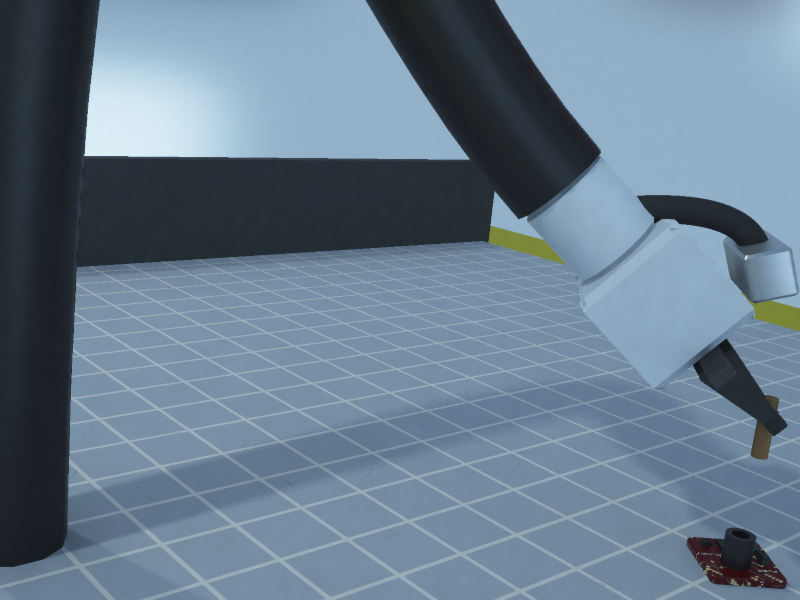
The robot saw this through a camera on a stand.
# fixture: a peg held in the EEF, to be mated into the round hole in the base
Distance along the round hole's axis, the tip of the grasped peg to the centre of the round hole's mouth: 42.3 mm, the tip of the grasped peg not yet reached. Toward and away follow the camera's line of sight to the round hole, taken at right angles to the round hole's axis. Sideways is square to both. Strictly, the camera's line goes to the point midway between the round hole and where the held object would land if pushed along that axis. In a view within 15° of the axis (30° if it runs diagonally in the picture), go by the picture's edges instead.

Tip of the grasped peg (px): (759, 456)
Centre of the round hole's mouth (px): (740, 534)
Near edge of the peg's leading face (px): (758, 459)
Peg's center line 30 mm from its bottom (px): (769, 401)
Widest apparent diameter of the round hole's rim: 19 px
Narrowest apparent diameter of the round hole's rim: 7 px
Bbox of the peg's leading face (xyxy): [750, 453, 767, 459]
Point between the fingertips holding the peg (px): (774, 421)
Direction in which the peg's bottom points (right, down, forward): [-0.10, 0.97, 0.24]
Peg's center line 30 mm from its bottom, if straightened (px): (769, 401)
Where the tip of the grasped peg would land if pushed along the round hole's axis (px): (744, 531)

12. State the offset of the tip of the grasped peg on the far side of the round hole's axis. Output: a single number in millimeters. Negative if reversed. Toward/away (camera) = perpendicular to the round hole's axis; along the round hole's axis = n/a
4.3
